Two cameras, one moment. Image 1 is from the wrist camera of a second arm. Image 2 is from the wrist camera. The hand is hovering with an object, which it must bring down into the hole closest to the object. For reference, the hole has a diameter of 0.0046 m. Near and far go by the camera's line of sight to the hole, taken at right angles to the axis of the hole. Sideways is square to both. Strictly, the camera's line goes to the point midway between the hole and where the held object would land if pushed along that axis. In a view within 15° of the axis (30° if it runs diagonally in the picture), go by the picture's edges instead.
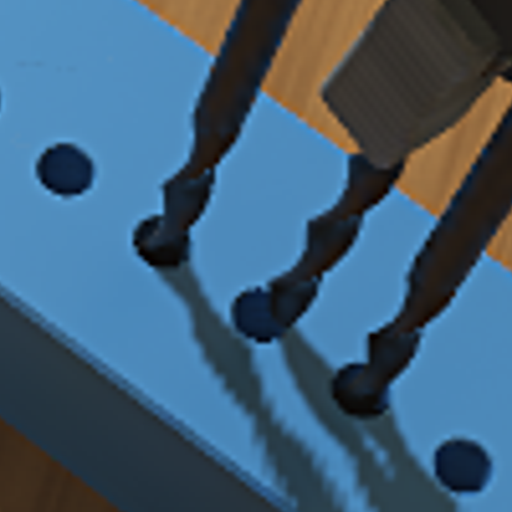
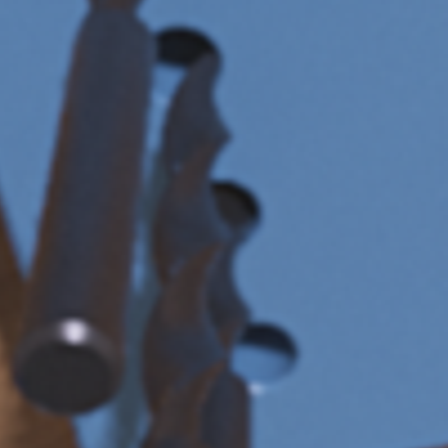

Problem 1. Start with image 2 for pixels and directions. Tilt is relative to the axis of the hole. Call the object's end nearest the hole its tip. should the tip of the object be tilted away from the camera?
yes
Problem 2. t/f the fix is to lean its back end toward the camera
true
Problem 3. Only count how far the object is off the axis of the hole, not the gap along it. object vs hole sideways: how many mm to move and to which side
1.2 mm, left
